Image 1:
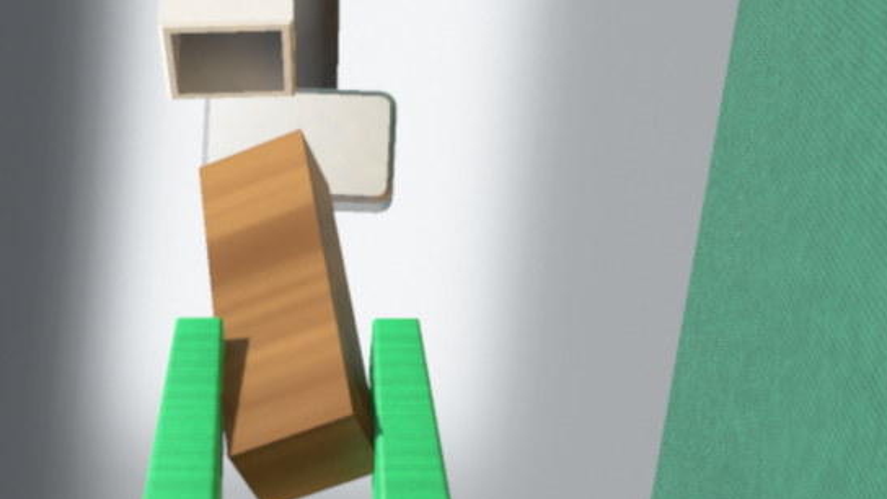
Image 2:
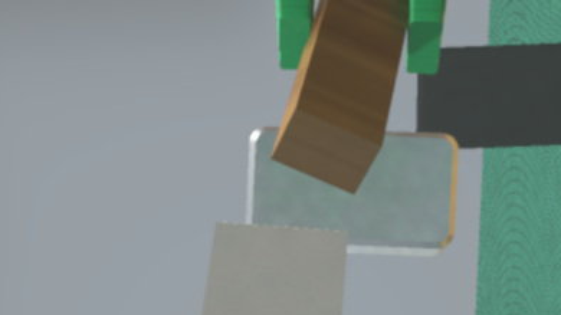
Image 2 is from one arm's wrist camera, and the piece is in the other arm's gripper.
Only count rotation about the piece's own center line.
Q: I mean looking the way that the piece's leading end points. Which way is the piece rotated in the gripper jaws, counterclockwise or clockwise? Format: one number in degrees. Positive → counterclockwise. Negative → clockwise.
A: 21.7
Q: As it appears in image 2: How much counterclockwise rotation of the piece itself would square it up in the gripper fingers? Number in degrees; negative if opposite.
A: 21.7
